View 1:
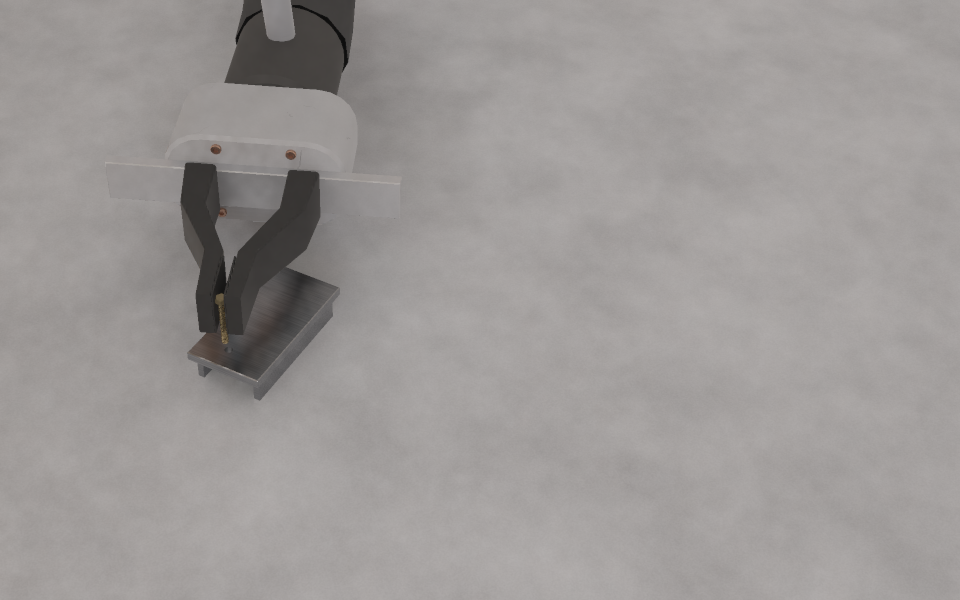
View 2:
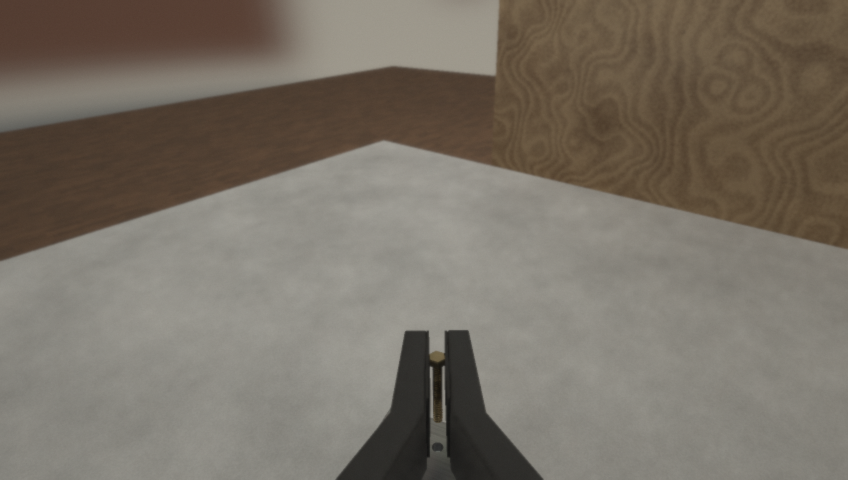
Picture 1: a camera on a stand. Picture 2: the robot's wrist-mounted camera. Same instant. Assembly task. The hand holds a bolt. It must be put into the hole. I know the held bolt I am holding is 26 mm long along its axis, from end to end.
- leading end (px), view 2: (438, 419)
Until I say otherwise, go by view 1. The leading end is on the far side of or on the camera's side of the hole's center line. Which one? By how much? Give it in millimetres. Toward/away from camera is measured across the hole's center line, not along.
camera's side, 3.3 mm
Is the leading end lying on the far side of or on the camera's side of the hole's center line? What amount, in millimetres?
camera's side, 3.3 mm
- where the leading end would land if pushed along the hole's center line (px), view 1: (226, 355)
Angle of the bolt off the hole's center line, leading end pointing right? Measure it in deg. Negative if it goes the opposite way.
0
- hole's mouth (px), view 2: (437, 447)
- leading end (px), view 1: (225, 341)
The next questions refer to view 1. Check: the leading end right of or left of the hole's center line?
left
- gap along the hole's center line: 8.2 mm
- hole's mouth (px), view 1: (228, 349)
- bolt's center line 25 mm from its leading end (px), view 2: (437, 357)
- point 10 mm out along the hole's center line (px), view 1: (227, 333)
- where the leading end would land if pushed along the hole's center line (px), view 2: (438, 437)
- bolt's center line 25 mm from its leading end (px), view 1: (221, 298)
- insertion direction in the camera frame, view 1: [-0.06, 0.74, 0.67]
